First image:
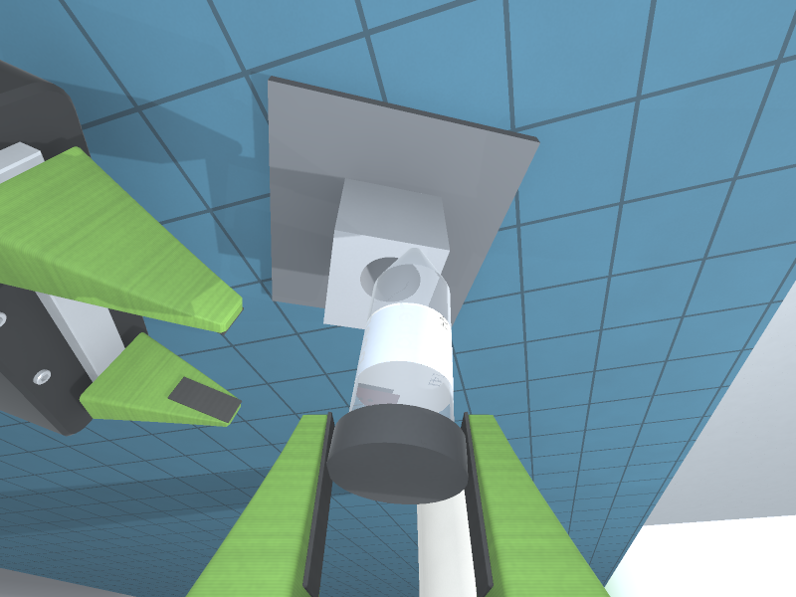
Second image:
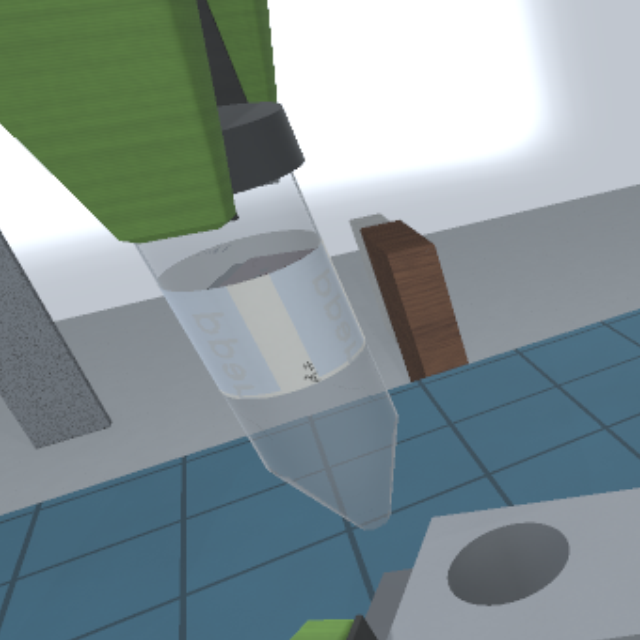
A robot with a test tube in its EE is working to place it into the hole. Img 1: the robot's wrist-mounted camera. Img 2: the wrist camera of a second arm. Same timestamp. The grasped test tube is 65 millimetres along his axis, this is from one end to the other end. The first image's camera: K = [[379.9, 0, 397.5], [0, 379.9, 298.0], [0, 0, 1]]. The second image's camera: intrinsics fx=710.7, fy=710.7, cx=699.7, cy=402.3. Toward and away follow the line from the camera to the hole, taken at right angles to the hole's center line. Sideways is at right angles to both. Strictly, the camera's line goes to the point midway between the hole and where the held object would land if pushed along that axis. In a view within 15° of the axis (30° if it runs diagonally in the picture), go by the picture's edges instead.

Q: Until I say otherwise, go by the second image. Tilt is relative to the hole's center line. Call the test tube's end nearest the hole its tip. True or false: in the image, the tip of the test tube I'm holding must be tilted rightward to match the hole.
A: False
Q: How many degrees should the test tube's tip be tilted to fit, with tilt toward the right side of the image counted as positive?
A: -3°
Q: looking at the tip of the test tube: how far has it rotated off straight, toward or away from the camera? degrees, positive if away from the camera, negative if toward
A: +4°
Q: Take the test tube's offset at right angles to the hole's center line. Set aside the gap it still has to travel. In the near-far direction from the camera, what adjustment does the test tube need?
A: Move it nearer the camera.
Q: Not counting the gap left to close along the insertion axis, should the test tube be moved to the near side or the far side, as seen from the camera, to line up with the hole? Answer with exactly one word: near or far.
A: near
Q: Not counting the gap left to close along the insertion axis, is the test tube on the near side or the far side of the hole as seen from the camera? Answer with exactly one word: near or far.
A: far
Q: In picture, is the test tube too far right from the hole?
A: No
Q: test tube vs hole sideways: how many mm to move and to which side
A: 18.3 mm, right
